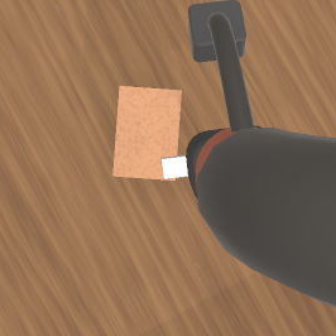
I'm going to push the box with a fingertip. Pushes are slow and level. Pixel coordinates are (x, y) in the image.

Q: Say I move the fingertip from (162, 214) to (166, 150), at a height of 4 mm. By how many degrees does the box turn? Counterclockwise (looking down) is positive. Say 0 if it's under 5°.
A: 22
